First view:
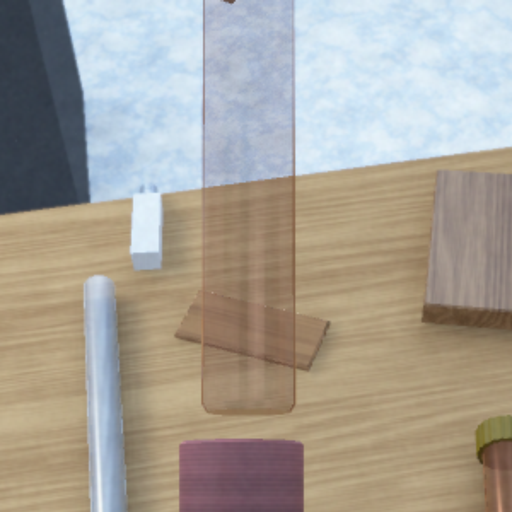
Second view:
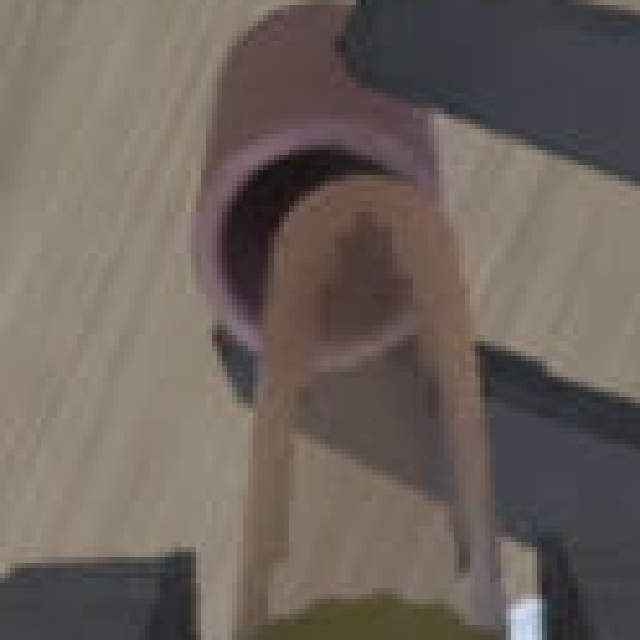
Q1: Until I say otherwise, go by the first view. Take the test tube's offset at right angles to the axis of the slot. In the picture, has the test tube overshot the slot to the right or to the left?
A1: It has overshot to the right.

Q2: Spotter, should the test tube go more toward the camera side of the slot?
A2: No

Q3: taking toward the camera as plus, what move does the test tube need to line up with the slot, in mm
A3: -2.8 mm

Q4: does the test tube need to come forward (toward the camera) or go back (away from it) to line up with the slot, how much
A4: back, 2.8 mm
